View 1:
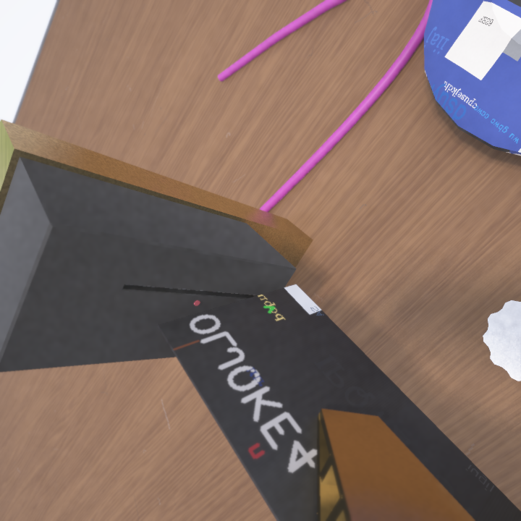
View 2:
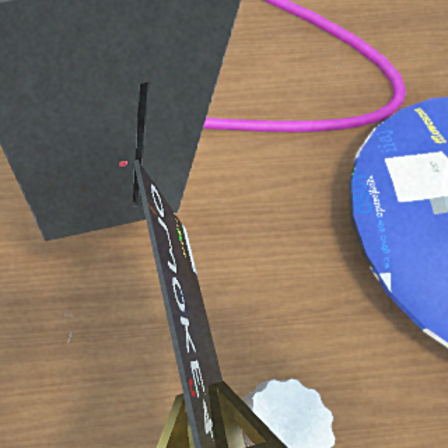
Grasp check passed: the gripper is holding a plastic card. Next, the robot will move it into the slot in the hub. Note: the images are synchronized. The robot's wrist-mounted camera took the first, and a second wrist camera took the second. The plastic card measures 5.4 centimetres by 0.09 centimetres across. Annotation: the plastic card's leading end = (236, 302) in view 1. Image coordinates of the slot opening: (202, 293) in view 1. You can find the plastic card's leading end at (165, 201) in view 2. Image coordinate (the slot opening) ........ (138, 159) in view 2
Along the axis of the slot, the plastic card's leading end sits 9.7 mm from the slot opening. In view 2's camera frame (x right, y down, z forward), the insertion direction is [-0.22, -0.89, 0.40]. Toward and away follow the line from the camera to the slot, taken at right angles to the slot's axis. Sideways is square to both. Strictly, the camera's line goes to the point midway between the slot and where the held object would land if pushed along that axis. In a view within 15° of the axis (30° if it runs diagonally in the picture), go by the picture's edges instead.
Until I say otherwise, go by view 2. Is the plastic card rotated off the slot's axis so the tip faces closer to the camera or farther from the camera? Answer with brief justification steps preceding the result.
If it were straight, the plastic card would be seen about 67° from end-on
It's seen about 70° from end-on
Its back end leans 70 - 67 = 3° farther from the camera, so its tip points closer to the camera
Answer: Closer
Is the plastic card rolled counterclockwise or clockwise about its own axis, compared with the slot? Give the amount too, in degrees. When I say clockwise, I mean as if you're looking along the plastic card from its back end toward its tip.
Counterclockwise, 18°
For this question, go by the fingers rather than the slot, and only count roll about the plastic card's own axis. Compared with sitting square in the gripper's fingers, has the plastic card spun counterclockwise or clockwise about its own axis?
Clockwise
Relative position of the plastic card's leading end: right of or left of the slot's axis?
Right
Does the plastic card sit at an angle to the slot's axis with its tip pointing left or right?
Right
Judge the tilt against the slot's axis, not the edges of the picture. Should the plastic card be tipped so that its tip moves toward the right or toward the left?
Its tip should move toward the left.
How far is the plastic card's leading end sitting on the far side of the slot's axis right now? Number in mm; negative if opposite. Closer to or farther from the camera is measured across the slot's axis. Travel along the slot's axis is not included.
6.5
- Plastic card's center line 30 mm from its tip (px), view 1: (296, 375)
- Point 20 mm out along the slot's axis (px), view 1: (234, 335)
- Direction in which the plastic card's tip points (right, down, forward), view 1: [-0.58, -0.61, 0.54]
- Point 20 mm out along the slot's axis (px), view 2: (161, 236)
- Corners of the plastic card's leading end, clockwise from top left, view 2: (135, 162), (139, 161), (184, 227), (181, 228)
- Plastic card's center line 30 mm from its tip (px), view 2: (194, 326)
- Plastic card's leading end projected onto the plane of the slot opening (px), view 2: (155, 167)
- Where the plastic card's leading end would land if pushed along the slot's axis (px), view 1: (221, 283)
